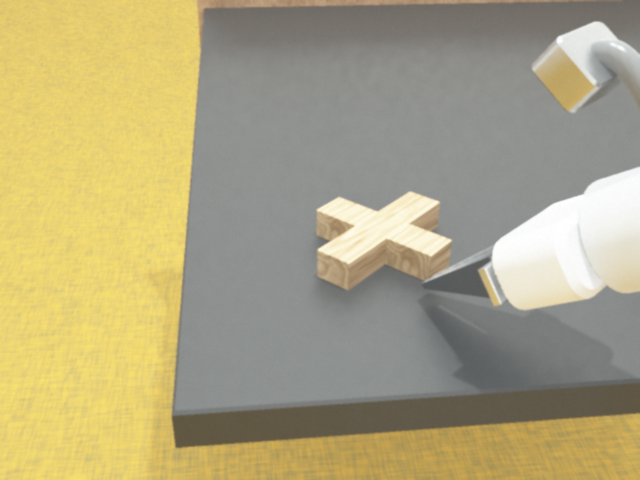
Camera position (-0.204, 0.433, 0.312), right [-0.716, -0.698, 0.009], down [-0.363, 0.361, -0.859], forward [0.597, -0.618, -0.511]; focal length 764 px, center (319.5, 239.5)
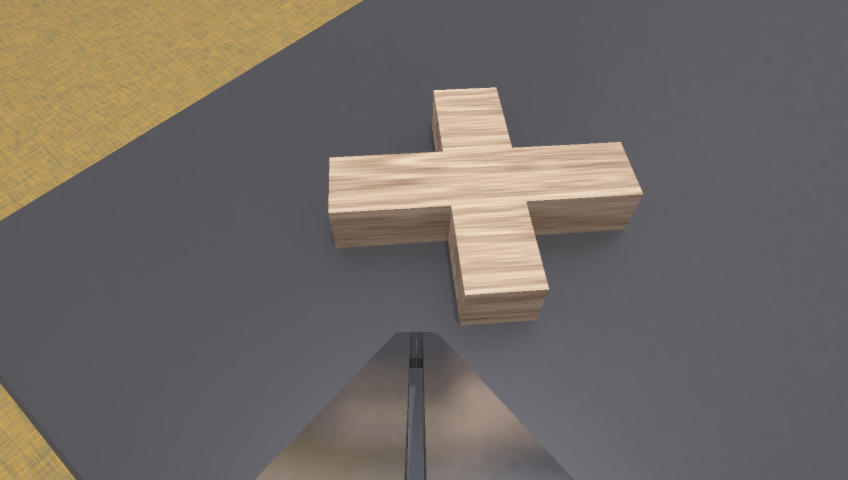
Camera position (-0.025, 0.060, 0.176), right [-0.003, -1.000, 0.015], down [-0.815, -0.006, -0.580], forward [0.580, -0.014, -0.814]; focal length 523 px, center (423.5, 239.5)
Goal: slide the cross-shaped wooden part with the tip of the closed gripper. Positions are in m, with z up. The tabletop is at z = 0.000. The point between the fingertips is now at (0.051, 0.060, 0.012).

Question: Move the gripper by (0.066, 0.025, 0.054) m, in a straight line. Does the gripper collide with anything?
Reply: No.

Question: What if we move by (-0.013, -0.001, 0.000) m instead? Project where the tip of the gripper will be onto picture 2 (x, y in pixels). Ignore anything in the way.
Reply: (419, 372)

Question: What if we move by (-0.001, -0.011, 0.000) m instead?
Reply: (450, 339)
